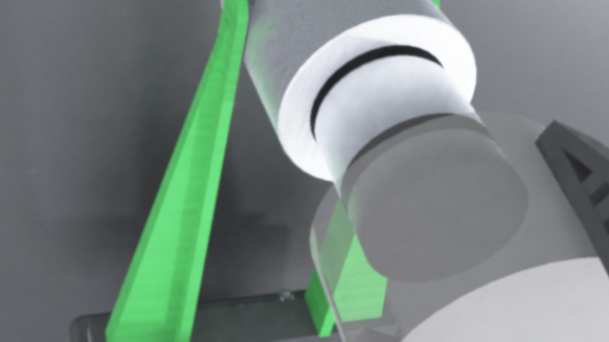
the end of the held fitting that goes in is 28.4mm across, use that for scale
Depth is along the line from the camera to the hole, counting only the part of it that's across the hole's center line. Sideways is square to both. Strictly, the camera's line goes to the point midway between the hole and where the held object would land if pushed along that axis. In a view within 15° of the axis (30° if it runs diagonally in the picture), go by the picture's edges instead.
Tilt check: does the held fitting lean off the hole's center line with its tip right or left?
right
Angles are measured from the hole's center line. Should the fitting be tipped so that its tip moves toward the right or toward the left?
Its tip should move toward the left.
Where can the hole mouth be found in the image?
(379, 105)
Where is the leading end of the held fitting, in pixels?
(383, 112)
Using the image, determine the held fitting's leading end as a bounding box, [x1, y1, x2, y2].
[316, 55, 450, 162]
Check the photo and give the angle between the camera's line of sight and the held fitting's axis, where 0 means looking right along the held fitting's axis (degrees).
47
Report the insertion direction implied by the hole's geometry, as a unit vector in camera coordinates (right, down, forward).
[-0.24, -0.57, 0.78]
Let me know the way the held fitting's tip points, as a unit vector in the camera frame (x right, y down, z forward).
[-0.20, -0.59, 0.78]
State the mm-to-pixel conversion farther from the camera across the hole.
3.6
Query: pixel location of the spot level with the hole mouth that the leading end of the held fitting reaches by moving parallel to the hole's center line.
(379, 105)
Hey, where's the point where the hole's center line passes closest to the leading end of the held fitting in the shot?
(383, 112)
